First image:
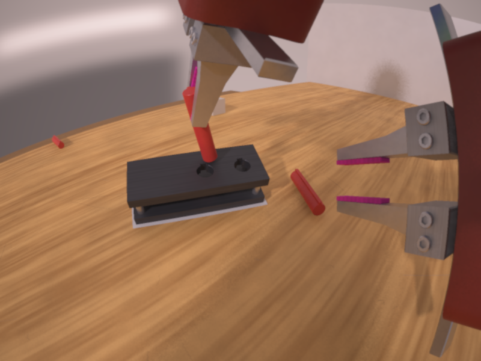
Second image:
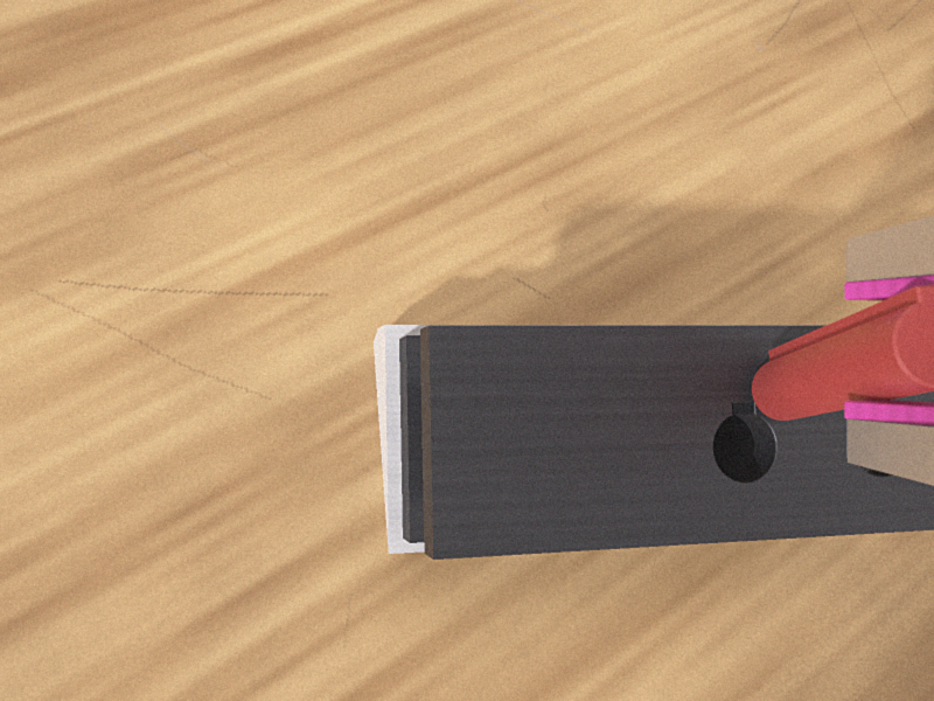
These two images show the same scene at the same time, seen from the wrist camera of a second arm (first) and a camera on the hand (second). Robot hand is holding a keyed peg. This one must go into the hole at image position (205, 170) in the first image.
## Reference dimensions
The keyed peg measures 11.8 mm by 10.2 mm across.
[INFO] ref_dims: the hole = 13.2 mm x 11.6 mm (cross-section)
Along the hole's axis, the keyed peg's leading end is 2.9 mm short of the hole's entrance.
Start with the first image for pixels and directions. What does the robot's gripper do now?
Swing the keyed peg's back end 14 degrees to the right, pivoting on its tip. Roll it 4 degrees clockwise, as seen from its back end. Shift the keyed peg 3 mm to the left and 10 mm nearer to the camera. Then guide it straight in.
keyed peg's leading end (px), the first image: (210,157)
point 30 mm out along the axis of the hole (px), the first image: (205,135)
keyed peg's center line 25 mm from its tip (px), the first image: (201,128)
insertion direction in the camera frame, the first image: [-0.10, 0.66, 0.75]
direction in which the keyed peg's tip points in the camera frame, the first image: [0.14, 0.66, 0.74]
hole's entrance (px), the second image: (745,447)
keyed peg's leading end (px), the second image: (781,390)
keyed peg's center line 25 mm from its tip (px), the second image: (842,372)
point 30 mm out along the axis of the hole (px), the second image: (859,454)
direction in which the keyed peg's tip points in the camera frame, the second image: [-0.01, 0.14, 0.99]
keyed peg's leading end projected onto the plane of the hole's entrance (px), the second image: (772,390)
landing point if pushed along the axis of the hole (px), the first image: (210,160)
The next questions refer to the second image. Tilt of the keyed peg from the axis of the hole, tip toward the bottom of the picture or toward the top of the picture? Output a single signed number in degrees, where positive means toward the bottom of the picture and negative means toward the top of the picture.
4
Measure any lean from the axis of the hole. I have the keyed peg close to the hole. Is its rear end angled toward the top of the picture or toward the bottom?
Top
